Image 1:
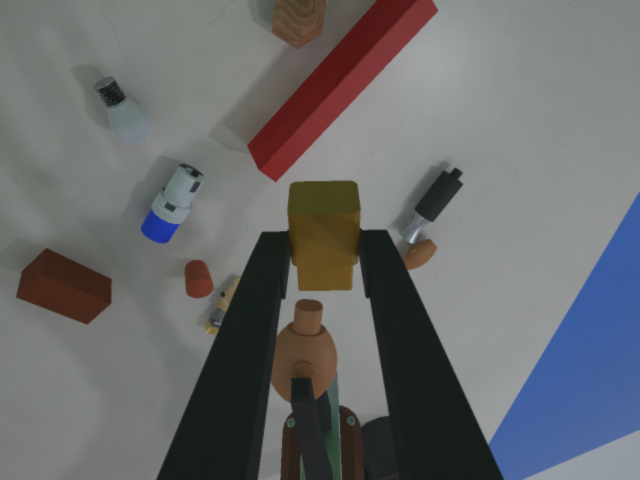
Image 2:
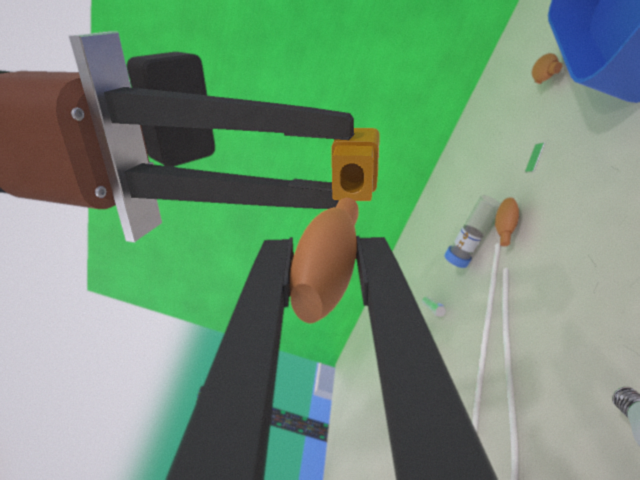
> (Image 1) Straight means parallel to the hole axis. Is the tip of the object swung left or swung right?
It's swung right.
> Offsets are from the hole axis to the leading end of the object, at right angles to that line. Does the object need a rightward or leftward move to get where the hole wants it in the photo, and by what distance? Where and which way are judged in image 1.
Rightward, 5.5 mm
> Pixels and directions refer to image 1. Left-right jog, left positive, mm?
-5.5 mm
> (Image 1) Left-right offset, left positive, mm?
5.5 mm
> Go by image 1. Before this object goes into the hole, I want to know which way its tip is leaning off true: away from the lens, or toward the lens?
Away from the lens
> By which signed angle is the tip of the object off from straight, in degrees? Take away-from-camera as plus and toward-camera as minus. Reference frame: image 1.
+8°
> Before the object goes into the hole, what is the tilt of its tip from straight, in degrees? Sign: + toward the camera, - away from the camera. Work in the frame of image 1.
-8°
